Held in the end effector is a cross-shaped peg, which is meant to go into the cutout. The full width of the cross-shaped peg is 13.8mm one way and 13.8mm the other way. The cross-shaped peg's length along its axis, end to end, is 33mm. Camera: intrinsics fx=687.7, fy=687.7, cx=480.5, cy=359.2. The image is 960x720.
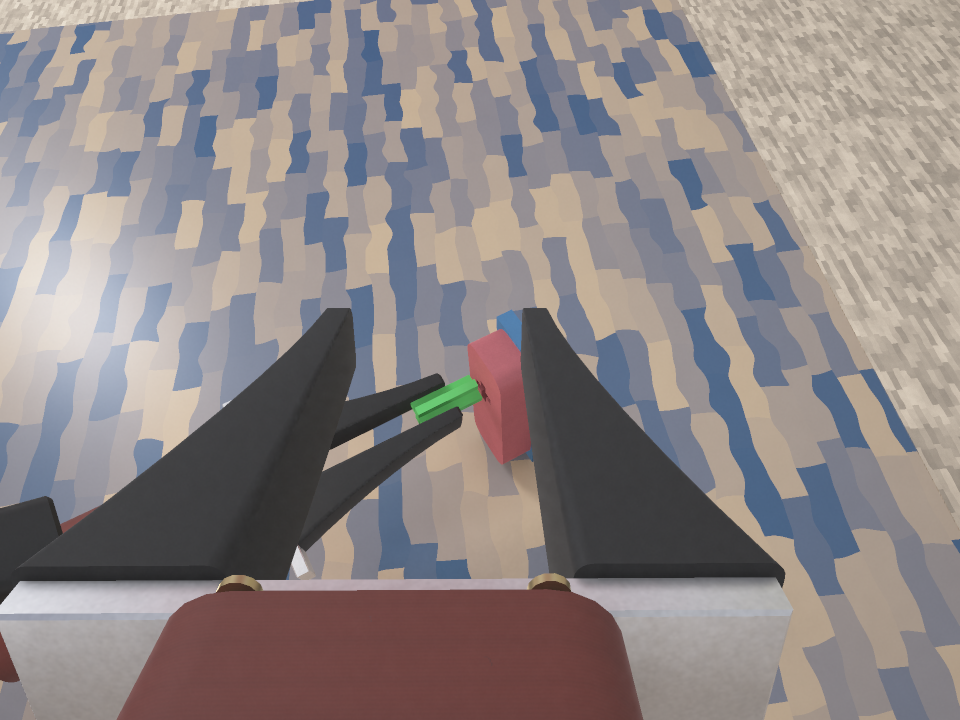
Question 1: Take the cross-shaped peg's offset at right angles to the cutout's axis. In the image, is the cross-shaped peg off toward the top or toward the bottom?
Top
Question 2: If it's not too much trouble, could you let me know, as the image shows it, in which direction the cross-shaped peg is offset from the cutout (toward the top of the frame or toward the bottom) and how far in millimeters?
Toward the top of the frame, 3.8 mm
